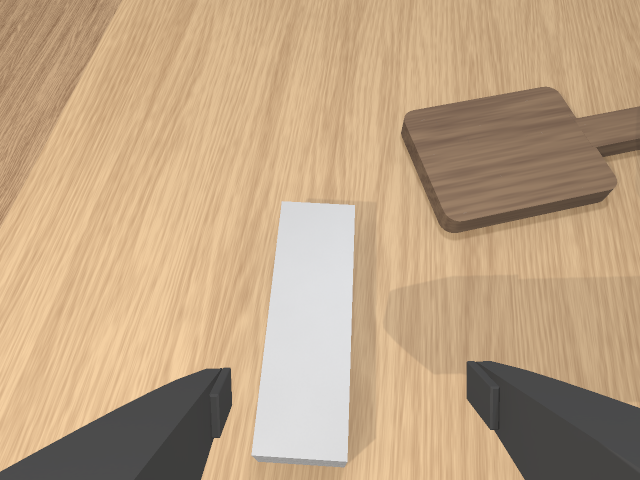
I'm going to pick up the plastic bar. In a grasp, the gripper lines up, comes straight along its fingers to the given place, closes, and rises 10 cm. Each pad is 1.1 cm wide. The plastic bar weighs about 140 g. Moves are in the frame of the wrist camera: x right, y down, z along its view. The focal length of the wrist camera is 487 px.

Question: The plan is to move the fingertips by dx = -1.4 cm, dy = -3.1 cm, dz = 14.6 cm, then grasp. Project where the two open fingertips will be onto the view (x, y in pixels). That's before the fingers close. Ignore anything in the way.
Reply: (253, 257) and (367, 255)

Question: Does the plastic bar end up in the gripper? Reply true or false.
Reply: true

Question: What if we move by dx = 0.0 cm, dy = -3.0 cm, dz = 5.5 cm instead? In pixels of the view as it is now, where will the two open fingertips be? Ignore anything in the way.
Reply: (256, 268) and (424, 264)

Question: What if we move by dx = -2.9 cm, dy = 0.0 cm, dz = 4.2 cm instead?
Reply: (173, 352) and (353, 347)
